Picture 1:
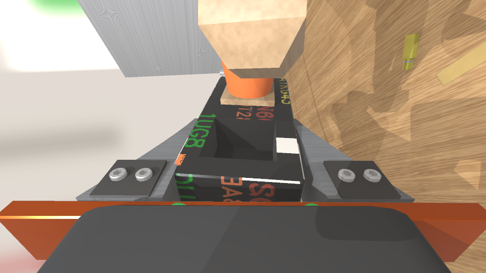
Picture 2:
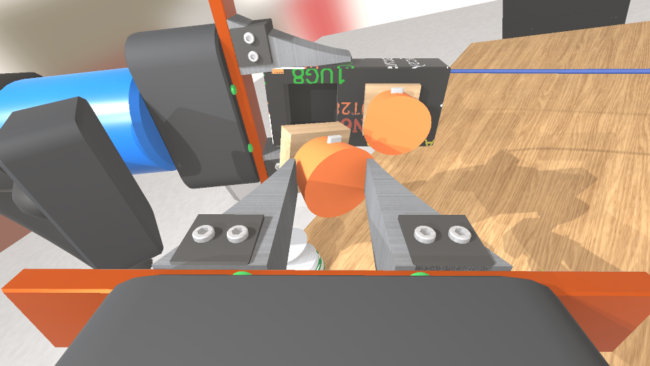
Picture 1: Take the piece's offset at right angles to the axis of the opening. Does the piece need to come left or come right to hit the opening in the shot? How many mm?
Left, 6 mm
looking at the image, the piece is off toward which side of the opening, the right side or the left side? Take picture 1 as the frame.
the right side
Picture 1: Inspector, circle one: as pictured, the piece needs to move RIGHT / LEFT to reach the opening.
Left
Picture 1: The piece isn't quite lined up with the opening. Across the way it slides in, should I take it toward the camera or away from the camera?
away
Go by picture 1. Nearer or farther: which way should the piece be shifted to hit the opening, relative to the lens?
Farther
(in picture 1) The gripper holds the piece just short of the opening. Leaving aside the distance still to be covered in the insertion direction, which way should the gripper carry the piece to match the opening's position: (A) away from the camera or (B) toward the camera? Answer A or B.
A
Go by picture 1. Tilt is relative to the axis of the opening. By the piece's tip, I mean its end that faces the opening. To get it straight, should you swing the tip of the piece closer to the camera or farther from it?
farther
